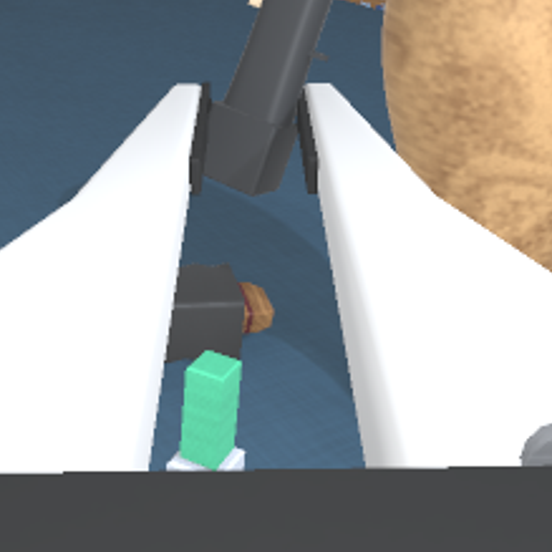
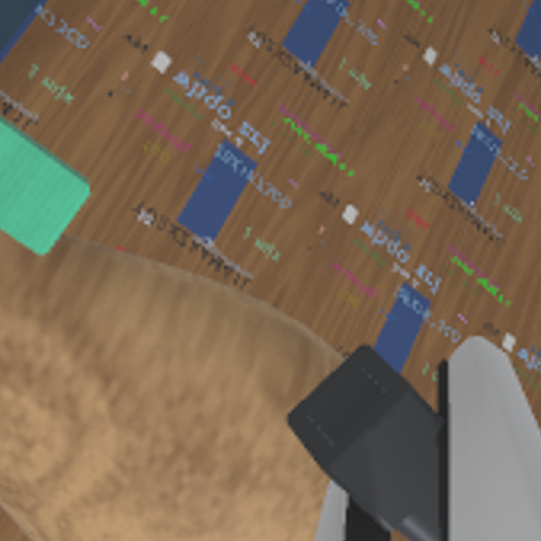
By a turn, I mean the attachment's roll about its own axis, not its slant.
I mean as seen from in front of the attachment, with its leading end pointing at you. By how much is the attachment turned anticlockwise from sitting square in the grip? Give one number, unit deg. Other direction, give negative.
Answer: 23

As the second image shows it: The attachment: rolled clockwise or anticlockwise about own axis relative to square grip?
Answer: Anticlockwise

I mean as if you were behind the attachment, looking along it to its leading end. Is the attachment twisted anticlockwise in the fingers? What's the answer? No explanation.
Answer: No
